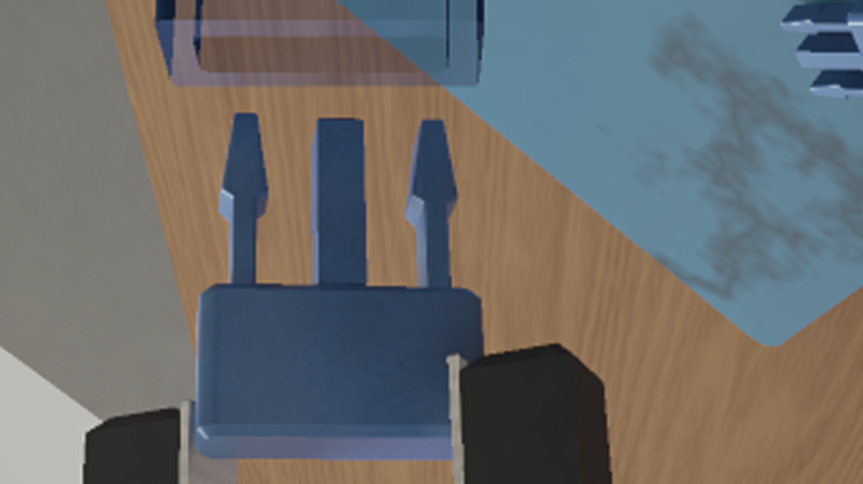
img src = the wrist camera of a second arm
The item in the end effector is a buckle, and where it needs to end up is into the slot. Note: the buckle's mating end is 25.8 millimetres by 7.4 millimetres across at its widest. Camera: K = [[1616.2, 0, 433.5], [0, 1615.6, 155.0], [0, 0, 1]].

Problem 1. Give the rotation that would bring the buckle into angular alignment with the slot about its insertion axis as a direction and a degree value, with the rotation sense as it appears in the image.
anticlockwise 8 deg
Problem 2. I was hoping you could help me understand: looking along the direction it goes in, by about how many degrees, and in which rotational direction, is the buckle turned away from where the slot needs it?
8° clockwise
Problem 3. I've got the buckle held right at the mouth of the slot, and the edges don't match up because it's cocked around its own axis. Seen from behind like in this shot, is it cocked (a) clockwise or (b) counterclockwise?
a
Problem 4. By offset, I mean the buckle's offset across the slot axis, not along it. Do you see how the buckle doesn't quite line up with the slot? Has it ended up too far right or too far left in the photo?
It's ended up too far right.
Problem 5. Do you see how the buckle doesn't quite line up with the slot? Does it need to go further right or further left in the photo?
It needs to go further left.
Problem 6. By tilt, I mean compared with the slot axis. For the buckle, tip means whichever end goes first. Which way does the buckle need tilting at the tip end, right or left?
Right
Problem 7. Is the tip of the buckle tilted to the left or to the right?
The tip is tilted to the left.
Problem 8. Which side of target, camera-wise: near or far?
Far.
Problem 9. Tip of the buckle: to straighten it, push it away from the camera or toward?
Toward
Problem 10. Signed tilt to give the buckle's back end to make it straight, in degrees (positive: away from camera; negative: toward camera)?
+2°
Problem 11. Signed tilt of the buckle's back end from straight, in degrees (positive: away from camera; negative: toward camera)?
-2°
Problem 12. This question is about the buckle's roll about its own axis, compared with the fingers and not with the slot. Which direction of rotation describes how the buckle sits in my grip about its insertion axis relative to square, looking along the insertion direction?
Clockwise
